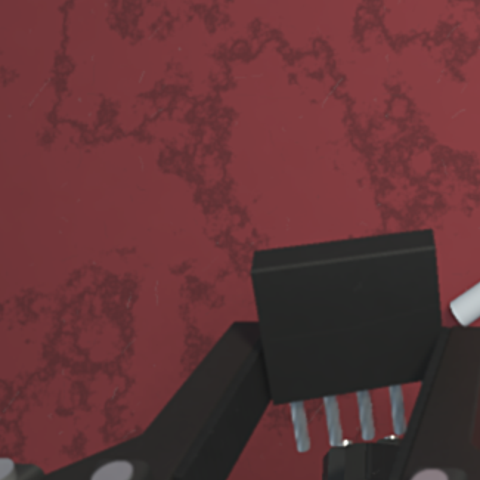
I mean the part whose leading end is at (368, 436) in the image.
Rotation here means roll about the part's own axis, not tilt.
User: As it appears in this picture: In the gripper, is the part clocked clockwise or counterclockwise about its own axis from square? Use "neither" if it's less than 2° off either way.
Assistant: Counterclockwise

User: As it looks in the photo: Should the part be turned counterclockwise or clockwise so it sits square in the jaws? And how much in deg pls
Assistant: 17.3° clockwise

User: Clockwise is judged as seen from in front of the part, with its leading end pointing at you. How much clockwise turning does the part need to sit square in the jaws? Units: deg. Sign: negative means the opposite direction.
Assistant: -17.3

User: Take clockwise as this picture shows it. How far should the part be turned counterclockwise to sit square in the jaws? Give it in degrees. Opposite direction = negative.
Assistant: -17.3
